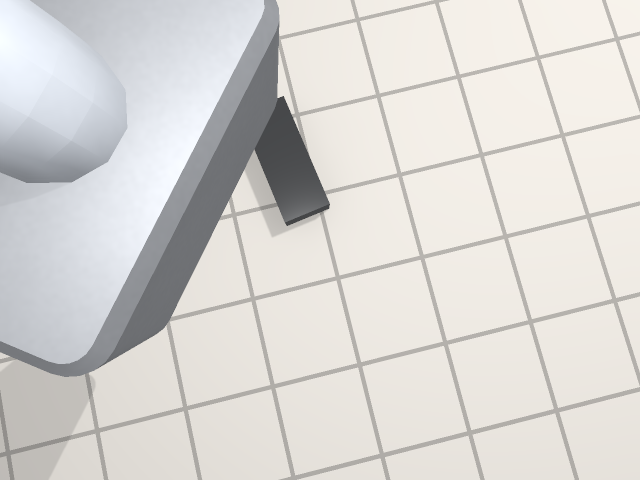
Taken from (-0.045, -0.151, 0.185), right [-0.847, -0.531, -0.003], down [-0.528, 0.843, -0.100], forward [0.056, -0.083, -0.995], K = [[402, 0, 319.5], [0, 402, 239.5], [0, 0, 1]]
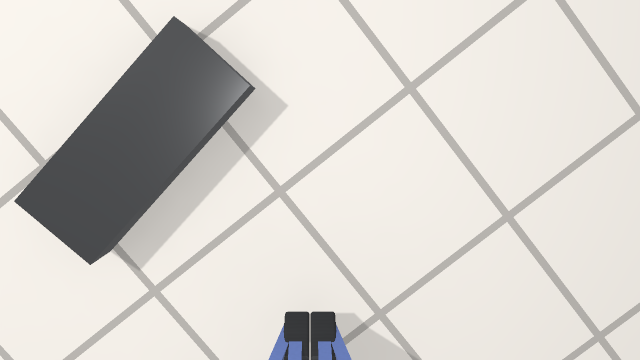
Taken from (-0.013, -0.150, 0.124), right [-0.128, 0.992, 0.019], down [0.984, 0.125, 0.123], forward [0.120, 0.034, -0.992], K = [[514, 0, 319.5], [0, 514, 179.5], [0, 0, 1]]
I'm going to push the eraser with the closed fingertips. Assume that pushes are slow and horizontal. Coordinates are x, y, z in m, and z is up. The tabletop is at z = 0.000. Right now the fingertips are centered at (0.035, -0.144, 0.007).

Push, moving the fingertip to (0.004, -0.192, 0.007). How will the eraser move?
It slides, and turns clockwise by about 30° (seen from above).

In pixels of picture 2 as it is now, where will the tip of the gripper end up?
(115, 168)

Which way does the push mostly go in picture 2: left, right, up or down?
left
